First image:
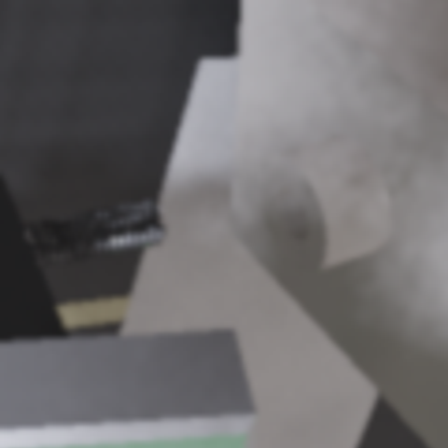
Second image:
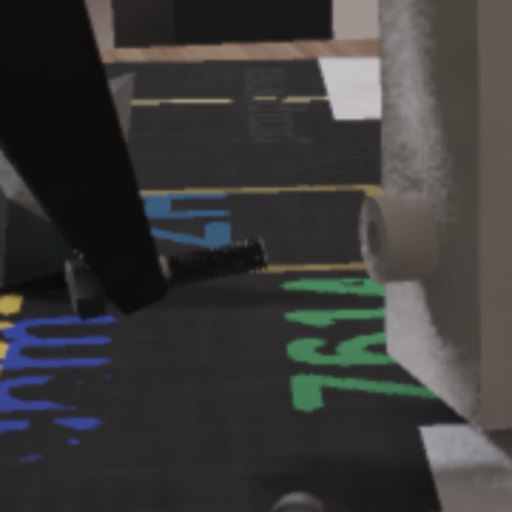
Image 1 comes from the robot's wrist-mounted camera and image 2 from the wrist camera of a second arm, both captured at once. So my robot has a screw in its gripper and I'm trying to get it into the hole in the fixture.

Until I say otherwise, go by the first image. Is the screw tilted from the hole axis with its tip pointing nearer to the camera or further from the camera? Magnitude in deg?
nearer, 2°
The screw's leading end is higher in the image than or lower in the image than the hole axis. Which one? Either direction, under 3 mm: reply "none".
higher
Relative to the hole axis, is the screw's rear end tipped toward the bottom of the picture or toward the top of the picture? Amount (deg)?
up, 7°
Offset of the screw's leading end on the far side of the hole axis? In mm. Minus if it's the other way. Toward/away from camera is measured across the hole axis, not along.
-1.8
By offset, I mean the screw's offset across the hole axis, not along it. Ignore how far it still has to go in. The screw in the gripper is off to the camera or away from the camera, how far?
To the camera, 1.8 mm.
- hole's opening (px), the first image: [292, 214]
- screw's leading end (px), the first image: [157, 221]
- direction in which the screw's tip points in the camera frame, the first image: [0.96, -0.17, 0.21]
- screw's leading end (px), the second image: [263, 253]
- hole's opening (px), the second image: [373, 240]
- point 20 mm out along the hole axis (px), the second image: [241, 253]
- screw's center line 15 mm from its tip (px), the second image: [161, 273]
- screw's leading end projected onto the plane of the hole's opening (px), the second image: [365, 243]
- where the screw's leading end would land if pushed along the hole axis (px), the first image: [287, 177]
